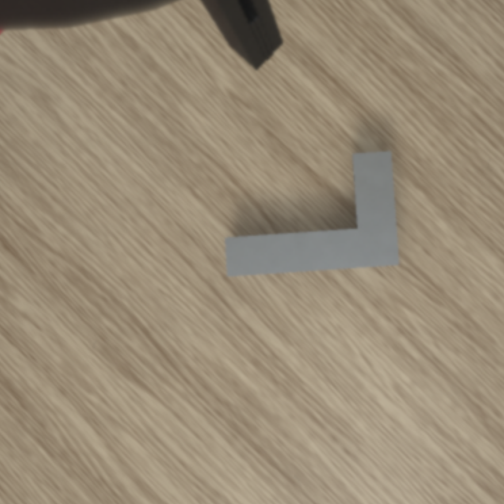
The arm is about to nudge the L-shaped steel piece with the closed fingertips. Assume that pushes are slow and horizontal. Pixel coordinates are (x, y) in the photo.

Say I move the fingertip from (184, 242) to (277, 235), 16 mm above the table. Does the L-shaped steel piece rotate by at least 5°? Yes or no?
No
